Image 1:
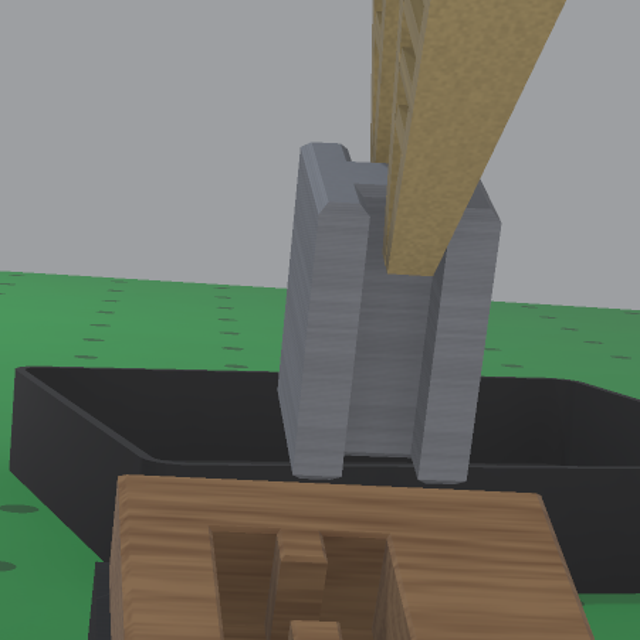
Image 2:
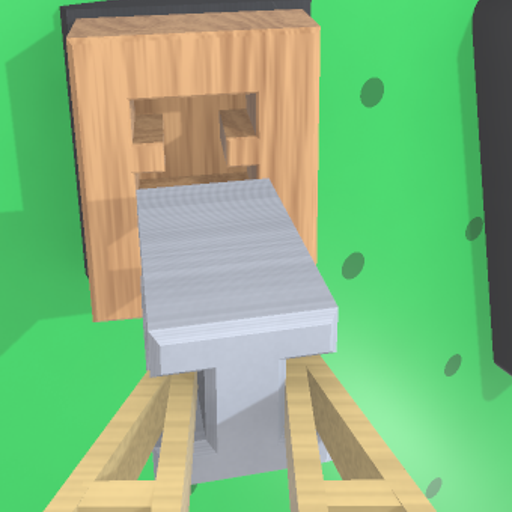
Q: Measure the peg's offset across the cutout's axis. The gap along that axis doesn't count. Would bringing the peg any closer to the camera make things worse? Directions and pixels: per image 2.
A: No

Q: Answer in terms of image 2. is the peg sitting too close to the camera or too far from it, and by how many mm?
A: too far from the camera, 4.7 mm

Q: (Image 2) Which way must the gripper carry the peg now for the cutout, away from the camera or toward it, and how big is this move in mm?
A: Toward the camera, 4.7 mm.

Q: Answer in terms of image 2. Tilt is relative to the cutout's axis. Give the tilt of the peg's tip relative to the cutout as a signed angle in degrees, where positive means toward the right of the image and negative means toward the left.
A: -4.0°
